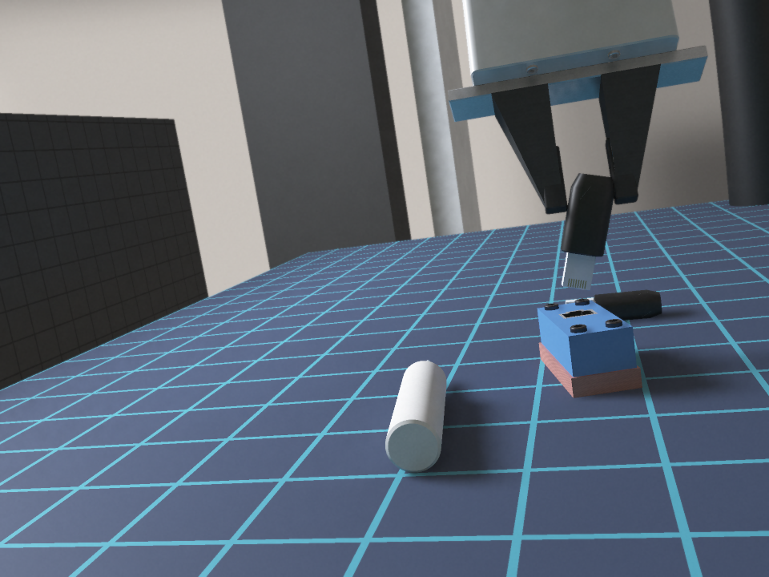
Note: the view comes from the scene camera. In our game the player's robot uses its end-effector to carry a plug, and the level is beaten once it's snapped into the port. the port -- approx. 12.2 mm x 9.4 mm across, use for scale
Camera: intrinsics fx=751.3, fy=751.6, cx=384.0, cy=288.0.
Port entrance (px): [578, 314]
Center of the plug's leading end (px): [575, 287]
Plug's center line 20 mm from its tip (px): [583, 241]
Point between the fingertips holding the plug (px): [591, 205]
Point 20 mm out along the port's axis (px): [572, 268]
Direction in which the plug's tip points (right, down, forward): [-0.12, 0.98, 0.18]
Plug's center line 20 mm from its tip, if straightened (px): [570, 241]
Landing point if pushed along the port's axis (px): [578, 312]
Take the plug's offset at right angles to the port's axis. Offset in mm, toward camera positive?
-3.1 mm
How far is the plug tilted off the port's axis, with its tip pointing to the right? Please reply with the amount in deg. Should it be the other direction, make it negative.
-16
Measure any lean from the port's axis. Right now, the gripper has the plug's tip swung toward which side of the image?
Left
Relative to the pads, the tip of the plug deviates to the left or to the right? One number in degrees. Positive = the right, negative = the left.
-16
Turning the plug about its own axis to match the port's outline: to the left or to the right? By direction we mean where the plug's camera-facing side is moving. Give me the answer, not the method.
Right
